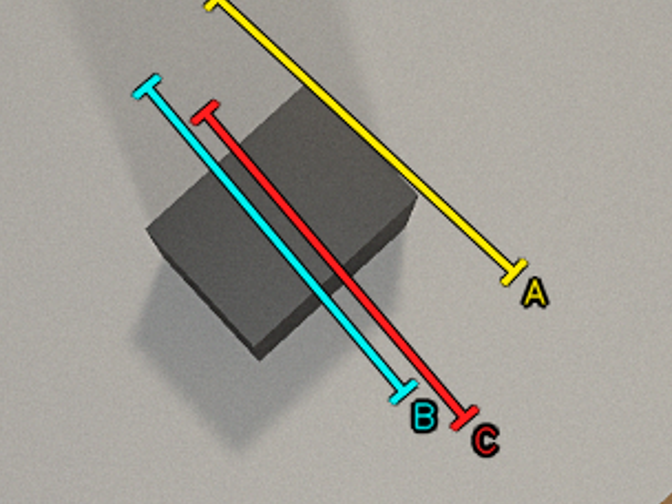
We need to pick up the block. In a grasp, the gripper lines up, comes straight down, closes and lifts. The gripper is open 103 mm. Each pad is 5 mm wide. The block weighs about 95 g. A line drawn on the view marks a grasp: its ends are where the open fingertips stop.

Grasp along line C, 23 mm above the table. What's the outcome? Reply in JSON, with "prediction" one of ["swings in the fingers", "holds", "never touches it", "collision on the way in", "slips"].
{"prediction": "holds"}
